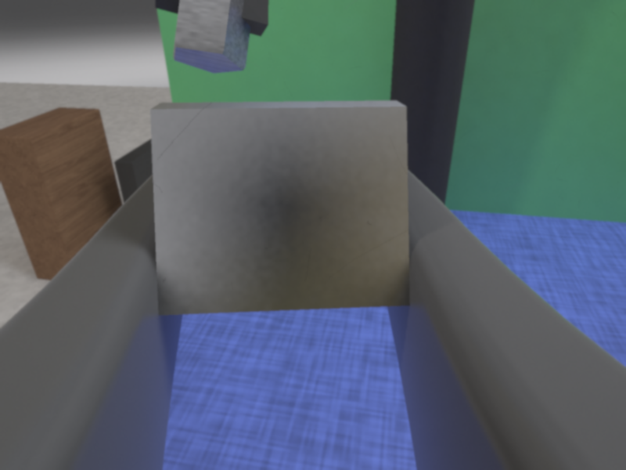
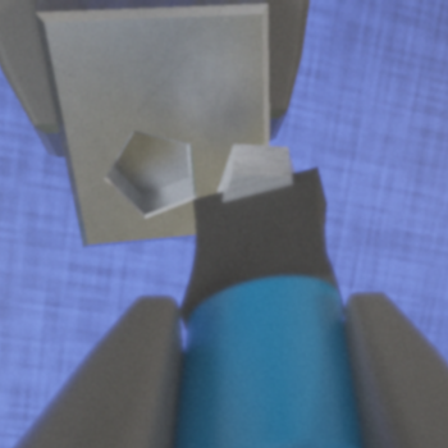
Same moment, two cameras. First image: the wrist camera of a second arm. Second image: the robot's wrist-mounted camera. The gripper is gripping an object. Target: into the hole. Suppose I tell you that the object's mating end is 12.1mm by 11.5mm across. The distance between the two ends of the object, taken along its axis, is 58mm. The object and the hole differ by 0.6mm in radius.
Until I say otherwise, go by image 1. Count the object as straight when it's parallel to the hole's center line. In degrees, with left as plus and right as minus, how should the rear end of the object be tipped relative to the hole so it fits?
+9°
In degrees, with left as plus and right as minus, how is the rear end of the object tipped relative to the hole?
-9°
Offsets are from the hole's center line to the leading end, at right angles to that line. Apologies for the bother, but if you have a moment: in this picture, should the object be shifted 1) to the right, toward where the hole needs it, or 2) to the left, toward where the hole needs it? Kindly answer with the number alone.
1
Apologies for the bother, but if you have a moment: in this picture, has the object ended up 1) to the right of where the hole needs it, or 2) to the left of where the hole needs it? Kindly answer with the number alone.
2
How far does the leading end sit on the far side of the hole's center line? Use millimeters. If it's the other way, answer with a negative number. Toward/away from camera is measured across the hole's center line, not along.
-2.7
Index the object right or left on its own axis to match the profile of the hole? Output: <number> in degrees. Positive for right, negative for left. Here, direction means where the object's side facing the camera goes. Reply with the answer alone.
-15
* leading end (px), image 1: [206, 61]
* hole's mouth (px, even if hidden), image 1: [297, 134]
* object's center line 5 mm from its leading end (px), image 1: [210, 30]
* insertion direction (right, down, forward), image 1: [0.03, 1.00, 0.04]
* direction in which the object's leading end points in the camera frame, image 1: [-0.14, 0.99, 0.04]
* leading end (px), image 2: [260, 178]
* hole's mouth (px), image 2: [154, 175]
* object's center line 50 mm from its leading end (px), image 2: [265, 418]
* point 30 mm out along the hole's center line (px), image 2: [171, 281]
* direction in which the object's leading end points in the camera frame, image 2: [-0.06, -0.65, 0.76]
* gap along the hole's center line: 11.2 mm
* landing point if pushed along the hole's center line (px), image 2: [247, 146]
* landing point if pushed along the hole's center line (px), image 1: [208, 131]
